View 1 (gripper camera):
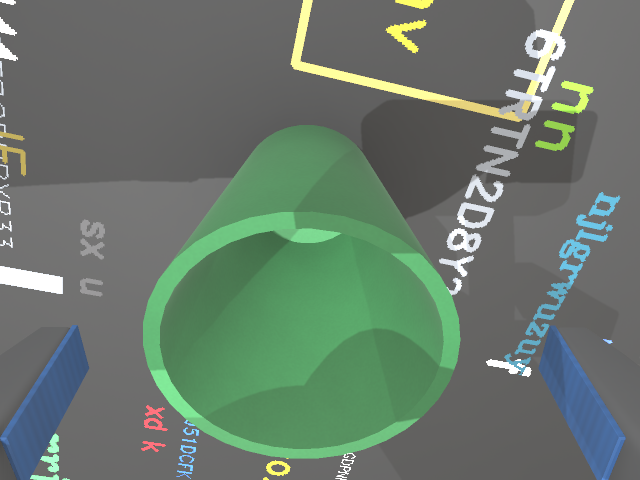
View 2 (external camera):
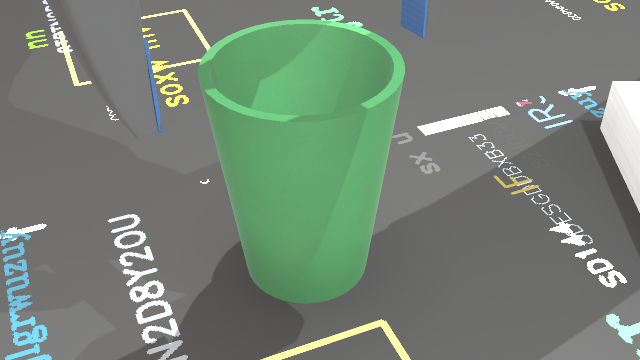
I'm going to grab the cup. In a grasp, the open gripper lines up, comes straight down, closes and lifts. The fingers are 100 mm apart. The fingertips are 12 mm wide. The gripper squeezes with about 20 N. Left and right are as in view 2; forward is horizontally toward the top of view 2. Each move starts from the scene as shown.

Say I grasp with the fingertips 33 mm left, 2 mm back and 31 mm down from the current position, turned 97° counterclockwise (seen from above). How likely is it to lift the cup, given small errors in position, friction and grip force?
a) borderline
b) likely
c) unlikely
c

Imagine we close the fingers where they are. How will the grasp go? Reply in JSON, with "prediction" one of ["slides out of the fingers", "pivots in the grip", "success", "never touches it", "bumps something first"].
{"prediction": "success"}

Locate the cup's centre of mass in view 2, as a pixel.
[304, 175]
